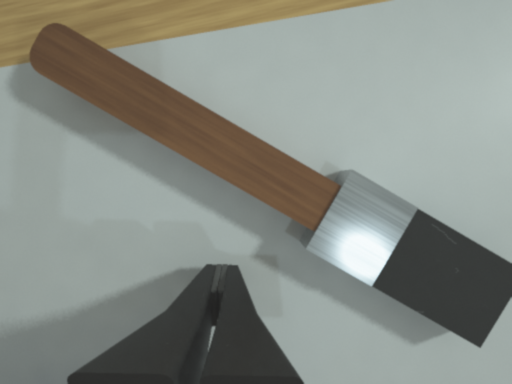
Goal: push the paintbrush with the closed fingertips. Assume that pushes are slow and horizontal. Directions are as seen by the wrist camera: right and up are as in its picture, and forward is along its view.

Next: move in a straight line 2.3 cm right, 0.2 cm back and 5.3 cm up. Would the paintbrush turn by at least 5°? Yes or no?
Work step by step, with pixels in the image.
The push goes from (222, 280) to (284, 136).
In the image, it goes mostly up.
The center of mass is at (302, 195).
The push's line passes left of the center of mass.
Pushing up, left of the center of mass, turns it clockwise.
Answer: Yes
